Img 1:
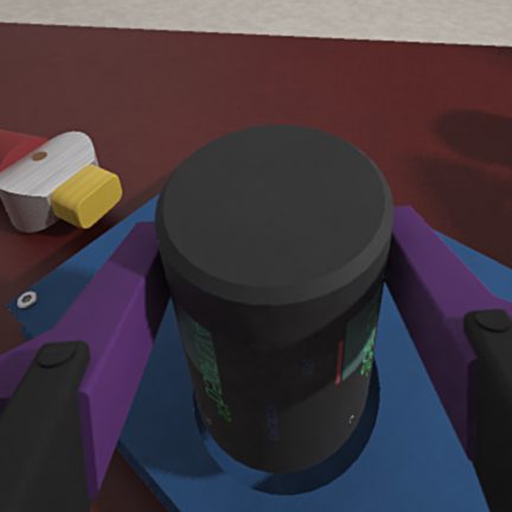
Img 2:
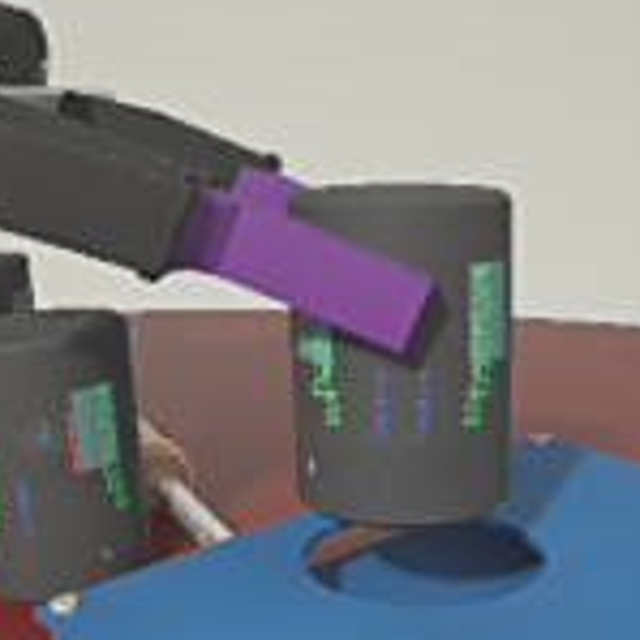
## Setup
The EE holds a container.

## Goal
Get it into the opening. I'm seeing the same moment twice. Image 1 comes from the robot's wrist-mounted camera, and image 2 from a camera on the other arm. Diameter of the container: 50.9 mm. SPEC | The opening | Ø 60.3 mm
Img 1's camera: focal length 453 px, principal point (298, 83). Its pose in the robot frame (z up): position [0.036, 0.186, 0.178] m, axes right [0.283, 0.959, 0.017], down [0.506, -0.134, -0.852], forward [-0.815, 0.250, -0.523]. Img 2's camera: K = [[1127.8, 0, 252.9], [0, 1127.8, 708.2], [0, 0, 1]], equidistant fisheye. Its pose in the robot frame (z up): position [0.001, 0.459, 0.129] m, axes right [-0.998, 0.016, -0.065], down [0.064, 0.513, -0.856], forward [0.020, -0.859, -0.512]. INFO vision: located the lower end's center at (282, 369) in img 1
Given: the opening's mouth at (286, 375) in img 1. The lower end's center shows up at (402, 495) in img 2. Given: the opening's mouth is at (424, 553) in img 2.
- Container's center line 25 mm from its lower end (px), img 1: (280, 321)
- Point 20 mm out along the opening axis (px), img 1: (287, 341)
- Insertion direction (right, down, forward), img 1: [-0.02, 0.85, 0.52]
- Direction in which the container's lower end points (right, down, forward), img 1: [0.00, 0.86, 0.52]
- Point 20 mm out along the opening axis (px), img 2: (423, 476)
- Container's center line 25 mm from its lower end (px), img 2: (402, 395)
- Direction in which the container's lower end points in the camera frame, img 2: [0.05, 0.87, 0.50]
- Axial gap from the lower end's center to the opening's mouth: 14.4 mm
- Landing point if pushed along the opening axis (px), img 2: (403, 550)
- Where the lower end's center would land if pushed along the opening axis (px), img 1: (282, 393)
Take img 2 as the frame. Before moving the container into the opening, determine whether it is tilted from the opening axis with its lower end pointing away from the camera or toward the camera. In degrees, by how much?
1° toward
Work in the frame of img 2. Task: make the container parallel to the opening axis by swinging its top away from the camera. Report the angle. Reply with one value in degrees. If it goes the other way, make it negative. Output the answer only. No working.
-1
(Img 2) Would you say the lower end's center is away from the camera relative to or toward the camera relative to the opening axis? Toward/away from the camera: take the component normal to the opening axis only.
Away
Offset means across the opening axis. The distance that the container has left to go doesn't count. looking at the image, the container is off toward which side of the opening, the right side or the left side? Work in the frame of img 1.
the left side
